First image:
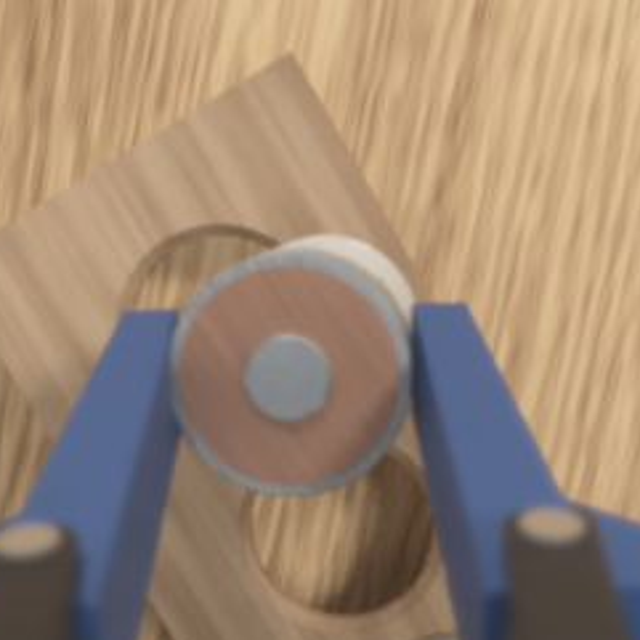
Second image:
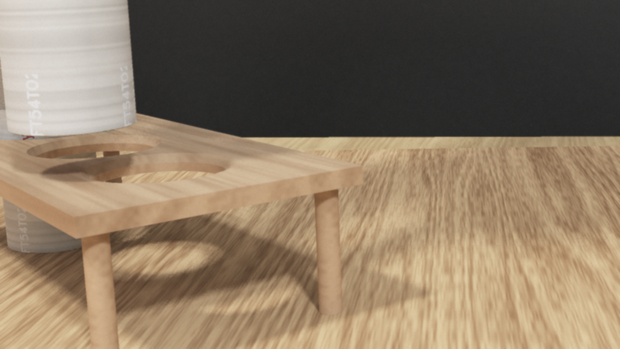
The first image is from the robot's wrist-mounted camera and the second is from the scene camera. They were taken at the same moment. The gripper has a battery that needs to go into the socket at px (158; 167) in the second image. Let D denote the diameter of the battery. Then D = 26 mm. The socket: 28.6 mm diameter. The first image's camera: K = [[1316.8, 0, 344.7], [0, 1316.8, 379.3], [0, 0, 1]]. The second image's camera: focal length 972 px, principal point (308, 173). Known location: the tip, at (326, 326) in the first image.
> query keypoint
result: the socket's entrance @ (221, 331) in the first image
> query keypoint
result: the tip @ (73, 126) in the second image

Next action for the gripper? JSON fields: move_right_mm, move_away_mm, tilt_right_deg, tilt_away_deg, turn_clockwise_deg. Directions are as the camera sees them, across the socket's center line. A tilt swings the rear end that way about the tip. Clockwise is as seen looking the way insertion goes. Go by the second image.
{"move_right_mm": 16.9, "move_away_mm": -0.5, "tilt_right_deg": 0, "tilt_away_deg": 0, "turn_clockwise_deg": 0}
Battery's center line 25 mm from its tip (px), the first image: (310, 348)
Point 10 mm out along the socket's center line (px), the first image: (210, 339)
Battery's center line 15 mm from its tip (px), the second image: (66, 53)
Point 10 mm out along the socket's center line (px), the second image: (155, 120)
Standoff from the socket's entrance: 10 mm
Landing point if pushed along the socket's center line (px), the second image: (77, 173)
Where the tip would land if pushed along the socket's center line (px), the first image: (331, 319)
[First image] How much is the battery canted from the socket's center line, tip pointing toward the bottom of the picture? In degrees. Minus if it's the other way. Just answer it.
0.4
